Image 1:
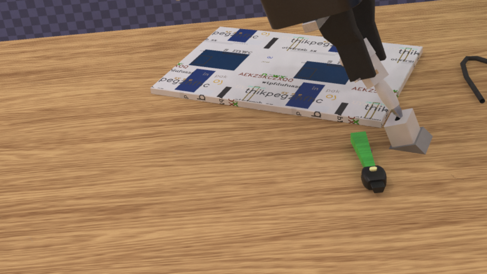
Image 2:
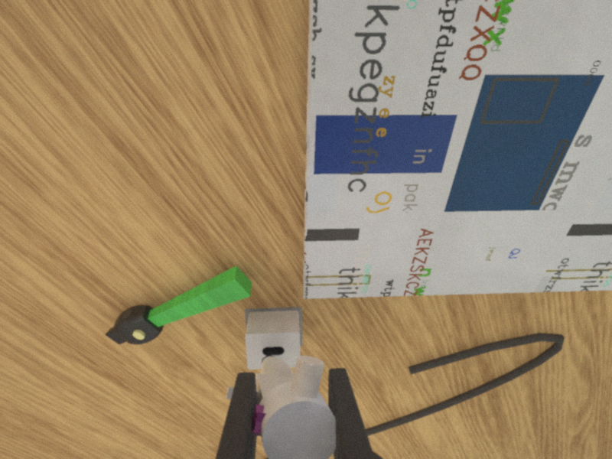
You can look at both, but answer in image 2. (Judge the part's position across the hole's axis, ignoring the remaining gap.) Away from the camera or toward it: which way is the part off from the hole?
away
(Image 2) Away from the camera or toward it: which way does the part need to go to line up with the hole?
toward
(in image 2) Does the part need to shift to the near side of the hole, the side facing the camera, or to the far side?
near
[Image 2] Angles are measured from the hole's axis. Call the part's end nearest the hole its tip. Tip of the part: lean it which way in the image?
Right
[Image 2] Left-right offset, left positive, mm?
1.1 mm
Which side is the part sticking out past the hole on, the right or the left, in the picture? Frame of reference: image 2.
left
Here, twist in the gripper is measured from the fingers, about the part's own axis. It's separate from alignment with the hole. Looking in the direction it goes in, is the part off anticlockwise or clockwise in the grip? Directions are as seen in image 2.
clockwise
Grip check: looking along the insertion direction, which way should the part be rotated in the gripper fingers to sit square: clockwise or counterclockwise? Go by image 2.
Counterclockwise
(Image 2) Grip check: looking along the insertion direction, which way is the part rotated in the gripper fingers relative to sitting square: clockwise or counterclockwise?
Clockwise
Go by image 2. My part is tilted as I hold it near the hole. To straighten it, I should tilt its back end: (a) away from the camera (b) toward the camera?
a
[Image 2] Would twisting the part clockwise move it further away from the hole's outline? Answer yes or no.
Yes
